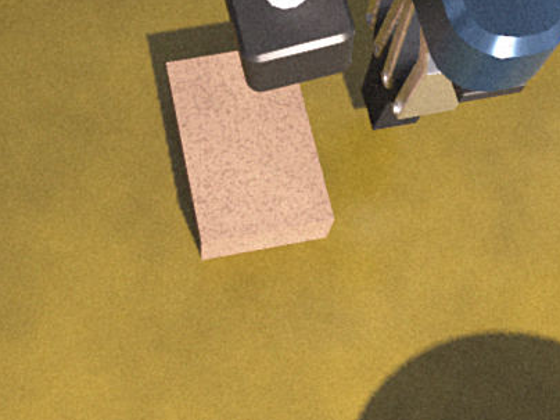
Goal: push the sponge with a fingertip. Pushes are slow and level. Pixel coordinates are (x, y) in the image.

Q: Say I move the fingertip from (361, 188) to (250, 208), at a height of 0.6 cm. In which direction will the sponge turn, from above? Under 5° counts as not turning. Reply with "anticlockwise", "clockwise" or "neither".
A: clockwise

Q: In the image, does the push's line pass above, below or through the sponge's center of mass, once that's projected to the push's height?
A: Below it

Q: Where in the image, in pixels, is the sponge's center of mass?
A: (245, 149)
